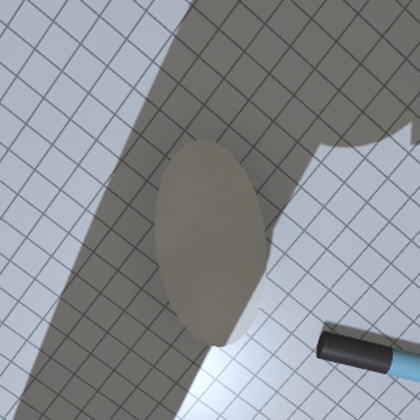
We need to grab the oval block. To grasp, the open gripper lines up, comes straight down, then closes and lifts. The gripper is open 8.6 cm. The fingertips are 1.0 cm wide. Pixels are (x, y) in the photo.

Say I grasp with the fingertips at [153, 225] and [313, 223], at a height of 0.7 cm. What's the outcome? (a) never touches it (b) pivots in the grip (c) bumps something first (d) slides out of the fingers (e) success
e
